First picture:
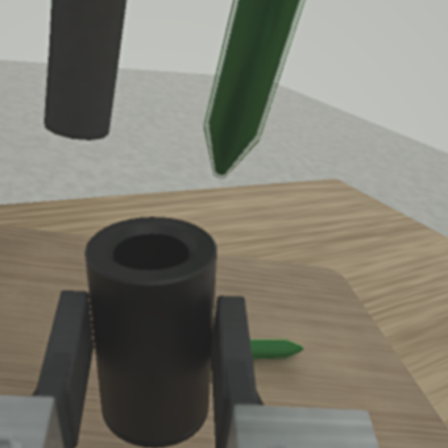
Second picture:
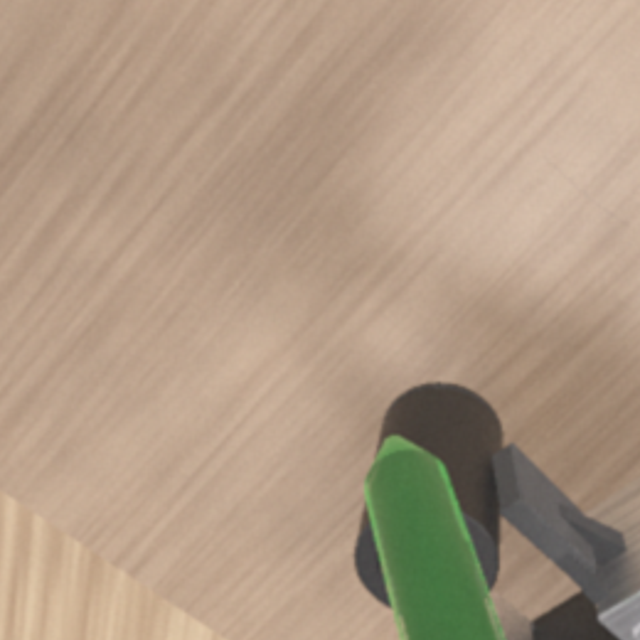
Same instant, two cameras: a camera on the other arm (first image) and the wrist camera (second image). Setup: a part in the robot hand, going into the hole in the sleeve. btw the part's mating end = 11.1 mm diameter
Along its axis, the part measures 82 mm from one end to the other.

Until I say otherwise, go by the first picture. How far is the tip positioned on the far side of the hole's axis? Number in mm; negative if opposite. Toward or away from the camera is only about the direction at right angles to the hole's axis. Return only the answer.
21
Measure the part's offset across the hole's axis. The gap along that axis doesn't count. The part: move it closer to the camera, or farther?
Closer
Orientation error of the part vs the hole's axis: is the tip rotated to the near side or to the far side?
far side
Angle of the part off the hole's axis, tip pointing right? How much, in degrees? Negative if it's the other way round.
-10
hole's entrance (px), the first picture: (150, 245)
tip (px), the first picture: (219, 174)
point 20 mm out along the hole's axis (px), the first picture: (147, 132)
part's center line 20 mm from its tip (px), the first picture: (246, 80)
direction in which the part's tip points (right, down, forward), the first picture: [-0.15, 0.71, 0.69]
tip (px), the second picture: (394, 444)
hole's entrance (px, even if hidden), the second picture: (426, 564)
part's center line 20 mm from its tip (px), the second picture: (419, 531)
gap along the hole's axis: 4 mm
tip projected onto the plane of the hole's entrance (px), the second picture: (397, 428)
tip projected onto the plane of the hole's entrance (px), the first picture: (218, 194)
